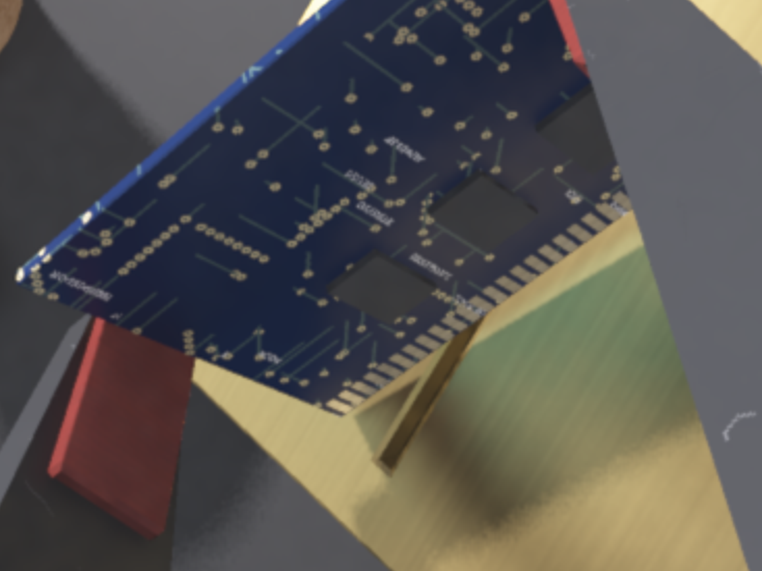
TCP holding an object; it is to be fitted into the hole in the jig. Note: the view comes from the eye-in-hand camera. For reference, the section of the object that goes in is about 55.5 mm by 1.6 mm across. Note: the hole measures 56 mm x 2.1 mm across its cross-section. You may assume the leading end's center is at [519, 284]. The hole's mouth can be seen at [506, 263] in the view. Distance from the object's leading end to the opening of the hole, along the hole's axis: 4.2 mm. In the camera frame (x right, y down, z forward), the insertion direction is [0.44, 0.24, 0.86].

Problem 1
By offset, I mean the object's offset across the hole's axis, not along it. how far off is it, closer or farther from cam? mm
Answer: closer, 3 mm
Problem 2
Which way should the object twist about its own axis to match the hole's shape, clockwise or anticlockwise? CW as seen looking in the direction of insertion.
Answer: Anticlockwise
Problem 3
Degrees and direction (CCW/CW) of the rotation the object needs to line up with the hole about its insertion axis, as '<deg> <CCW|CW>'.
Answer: 24 CCW
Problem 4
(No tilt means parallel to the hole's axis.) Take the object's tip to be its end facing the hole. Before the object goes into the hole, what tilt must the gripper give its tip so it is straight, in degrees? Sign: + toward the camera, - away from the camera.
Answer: -19°
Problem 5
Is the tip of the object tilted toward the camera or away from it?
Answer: toward
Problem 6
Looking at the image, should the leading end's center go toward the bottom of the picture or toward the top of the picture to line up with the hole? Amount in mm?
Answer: Up, 2 mm
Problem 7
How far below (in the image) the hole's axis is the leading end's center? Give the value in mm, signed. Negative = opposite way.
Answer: 2
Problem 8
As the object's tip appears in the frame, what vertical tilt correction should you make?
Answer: Tip tilted up
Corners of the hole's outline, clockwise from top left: [621, 58], [637, 66], [390, 468], [377, 456]
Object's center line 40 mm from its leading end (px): [269, 131]
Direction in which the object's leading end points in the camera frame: [0.65, 0.48, 0.59]
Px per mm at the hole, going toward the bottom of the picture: 8.7
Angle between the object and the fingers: 72 deg
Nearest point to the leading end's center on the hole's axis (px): [493, 261]
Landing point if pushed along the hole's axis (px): [531, 285]
